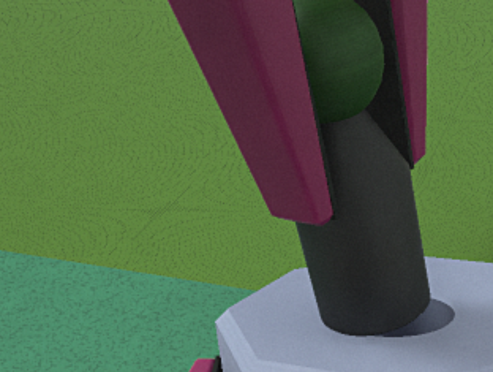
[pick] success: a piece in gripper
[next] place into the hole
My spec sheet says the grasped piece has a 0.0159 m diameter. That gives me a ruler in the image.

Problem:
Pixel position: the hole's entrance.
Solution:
(396, 314)

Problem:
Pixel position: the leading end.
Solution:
(375, 307)

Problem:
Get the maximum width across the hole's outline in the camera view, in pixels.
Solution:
116

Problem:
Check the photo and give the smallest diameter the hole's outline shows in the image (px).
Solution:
42

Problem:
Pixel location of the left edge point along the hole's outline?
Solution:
(338, 316)

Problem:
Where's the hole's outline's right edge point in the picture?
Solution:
(454, 312)

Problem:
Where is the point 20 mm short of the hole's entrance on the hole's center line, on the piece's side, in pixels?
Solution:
(393, 173)

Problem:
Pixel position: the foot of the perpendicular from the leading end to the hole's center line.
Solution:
(396, 303)

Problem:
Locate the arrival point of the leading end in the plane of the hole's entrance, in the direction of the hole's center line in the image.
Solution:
(376, 318)

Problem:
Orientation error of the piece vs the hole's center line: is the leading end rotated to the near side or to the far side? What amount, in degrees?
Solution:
9 degrees to the far side

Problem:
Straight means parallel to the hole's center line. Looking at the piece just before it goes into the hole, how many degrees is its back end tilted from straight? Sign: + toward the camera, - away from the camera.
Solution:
+9°

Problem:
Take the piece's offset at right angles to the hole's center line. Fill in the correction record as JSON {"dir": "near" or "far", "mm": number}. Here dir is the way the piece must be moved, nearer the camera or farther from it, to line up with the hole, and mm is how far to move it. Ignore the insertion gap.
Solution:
{"dir": "far", "mm": 1.3}

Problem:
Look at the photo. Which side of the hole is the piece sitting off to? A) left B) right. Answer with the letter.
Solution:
A

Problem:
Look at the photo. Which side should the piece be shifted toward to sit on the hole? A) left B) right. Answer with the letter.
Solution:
B

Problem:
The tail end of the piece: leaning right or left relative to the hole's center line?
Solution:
left
